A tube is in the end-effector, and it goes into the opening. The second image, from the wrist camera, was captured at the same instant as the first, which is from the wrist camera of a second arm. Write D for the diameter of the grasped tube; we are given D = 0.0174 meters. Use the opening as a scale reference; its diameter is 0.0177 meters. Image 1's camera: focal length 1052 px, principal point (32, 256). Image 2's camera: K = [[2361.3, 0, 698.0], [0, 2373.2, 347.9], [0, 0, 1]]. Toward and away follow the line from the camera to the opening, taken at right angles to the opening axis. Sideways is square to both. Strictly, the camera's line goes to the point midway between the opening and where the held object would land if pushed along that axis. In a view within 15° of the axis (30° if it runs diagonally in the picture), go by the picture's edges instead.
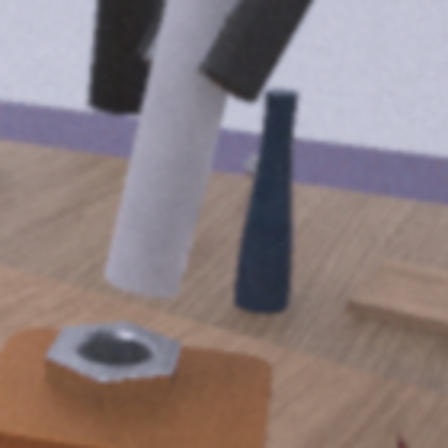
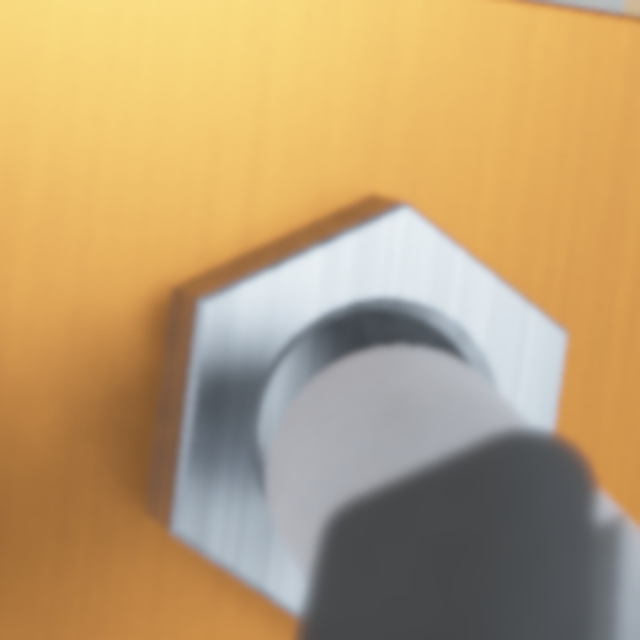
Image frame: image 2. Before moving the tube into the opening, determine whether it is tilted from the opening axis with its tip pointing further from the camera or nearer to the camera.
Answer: further

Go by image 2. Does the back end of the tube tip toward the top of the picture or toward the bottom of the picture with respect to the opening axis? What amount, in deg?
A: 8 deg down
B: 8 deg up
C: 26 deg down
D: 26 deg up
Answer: A

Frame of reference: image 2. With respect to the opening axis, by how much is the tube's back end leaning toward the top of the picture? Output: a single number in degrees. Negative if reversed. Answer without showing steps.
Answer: -8

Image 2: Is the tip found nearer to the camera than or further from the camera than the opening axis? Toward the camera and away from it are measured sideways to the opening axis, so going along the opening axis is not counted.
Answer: nearer

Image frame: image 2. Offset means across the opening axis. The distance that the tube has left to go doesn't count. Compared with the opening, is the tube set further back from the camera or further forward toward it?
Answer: Further forward
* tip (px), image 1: (141, 283)
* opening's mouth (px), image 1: (114, 348)
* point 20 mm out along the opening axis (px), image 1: (119, 268)
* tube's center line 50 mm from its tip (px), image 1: (193, 66)
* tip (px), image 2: (395, 473)
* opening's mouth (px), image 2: (379, 429)
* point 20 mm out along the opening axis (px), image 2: (487, 483)
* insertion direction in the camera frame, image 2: [-0.48, -0.15, 0.86]
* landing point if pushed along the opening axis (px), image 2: (309, 426)
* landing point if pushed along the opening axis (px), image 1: (137, 350)

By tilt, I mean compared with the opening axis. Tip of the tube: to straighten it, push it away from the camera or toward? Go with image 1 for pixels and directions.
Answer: Away
